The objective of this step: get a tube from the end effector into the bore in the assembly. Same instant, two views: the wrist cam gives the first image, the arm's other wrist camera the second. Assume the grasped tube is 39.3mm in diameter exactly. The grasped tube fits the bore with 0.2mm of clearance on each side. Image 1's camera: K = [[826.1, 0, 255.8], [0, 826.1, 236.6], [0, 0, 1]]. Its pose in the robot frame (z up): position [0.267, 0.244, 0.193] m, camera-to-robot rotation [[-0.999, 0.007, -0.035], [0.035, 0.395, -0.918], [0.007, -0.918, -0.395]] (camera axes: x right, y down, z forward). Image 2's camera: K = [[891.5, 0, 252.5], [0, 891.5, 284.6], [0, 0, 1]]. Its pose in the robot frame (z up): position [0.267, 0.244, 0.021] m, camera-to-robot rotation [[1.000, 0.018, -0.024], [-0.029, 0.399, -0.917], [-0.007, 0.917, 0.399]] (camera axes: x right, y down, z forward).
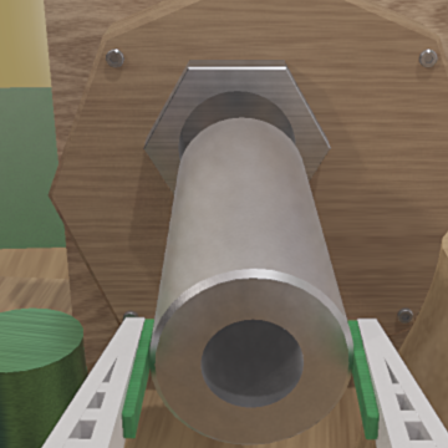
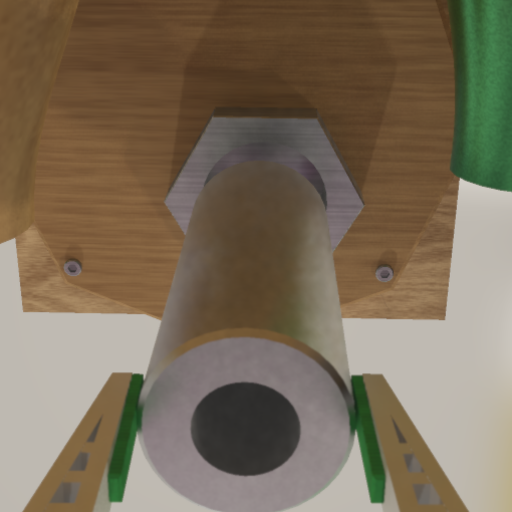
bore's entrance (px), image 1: [237, 148]
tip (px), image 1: [241, 179]
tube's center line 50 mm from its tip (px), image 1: [245, 245]
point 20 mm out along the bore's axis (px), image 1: [238, 167]
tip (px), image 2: [259, 227]
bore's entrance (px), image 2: [264, 203]
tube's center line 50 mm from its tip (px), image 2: [254, 299]
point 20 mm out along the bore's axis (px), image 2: [262, 224]
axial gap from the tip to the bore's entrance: 26.6 mm
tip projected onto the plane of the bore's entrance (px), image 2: [261, 198]
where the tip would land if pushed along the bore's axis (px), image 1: [240, 153]

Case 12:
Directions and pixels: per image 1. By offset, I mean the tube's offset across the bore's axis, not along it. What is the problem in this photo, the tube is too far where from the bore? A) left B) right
B

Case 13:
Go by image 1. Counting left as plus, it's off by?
-0.9 mm

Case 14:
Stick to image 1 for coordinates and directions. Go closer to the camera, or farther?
Closer.

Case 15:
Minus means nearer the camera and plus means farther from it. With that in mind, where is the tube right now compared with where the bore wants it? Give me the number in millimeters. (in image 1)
+1.7 mm
